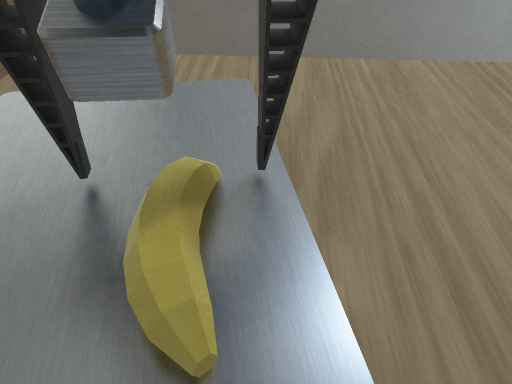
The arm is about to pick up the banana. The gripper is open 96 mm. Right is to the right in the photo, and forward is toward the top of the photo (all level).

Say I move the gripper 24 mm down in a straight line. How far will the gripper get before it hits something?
About 7 mm
